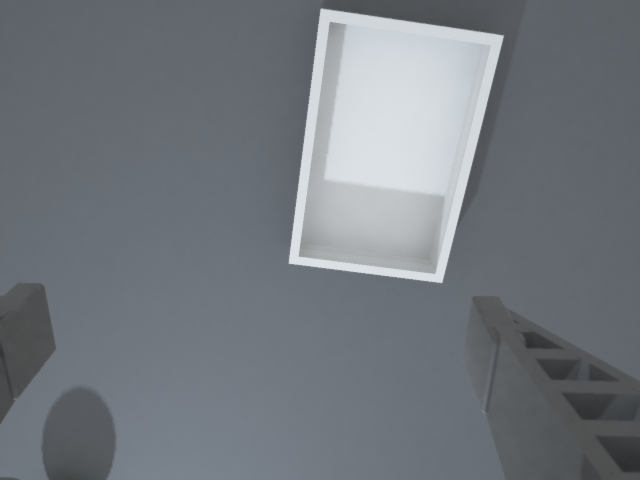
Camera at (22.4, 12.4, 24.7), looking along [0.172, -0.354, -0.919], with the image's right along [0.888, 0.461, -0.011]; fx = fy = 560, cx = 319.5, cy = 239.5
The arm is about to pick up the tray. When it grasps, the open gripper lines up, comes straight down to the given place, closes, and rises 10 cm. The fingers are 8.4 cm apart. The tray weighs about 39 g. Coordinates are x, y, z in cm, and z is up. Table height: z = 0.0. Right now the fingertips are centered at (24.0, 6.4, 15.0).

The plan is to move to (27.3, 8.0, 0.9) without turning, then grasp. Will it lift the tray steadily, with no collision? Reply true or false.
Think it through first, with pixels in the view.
Open fingertips: (284, 151) and (478, 157)
Their height above the table: 0.9 cm
Way in: clear.
The fingers overlap it by 0.9 cm from their tips.
Width at the pads: 7.2 cm
Once gripped, the pads press on it about 5° from head-on.
Weight: about 39 g
Center of mass: (384, 151), 0.2 cm horizontally from the middle of where it's gripped
The pads can hold that.
Answer: true

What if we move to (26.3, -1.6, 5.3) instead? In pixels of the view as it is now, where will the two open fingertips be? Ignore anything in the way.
(153, 365) and (354, 371)

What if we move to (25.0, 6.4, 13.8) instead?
(118, 310) and (494, 320)

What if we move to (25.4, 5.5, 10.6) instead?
(159, 282) and (456, 291)

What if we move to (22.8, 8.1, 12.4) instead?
(72, 181) and (437, 192)
